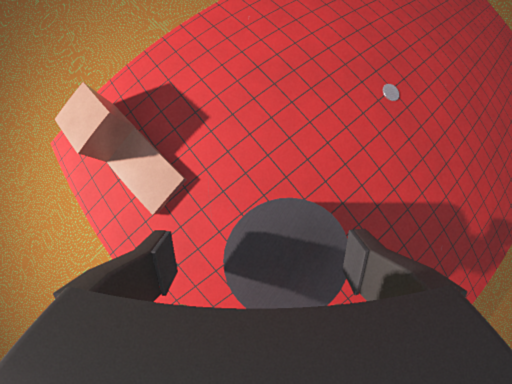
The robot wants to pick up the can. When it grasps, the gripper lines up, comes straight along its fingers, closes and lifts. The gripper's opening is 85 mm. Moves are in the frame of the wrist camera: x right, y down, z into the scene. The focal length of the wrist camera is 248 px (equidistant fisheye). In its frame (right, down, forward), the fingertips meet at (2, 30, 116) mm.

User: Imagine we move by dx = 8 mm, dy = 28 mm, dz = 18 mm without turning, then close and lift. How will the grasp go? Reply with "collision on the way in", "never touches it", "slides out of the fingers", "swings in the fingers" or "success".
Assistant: slides out of the fingers
